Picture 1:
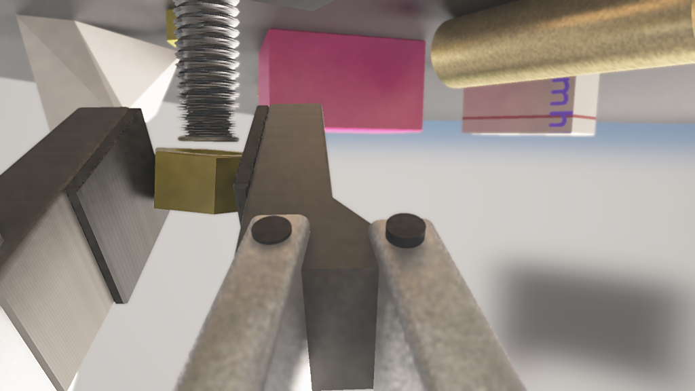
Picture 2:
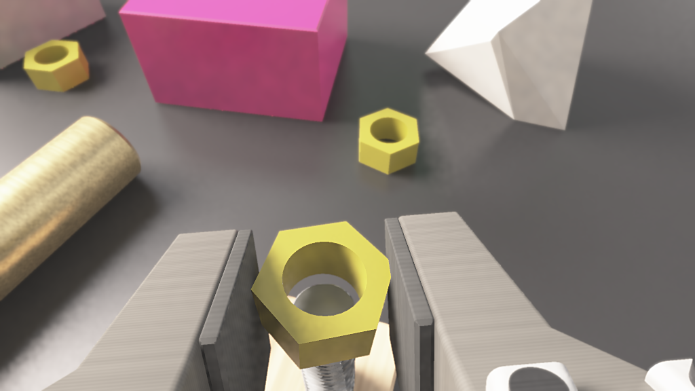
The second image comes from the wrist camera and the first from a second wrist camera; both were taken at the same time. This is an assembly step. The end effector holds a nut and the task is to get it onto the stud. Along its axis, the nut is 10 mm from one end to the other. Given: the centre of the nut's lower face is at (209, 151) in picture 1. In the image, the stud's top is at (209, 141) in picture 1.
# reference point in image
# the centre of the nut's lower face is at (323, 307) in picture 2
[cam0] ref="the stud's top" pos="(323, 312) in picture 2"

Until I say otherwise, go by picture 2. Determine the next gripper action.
Tilt the nut's back end 3° left, pivoting on its leading end. Then slide it straight on.
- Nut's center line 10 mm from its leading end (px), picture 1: (207, 202)
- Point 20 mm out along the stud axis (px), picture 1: (210, 243)
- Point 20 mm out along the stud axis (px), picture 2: (318, 250)
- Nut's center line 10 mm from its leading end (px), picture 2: (324, 277)
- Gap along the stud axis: 2.0 mm
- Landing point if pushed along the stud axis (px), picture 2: (323, 312)
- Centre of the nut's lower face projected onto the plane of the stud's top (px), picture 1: (209, 141)
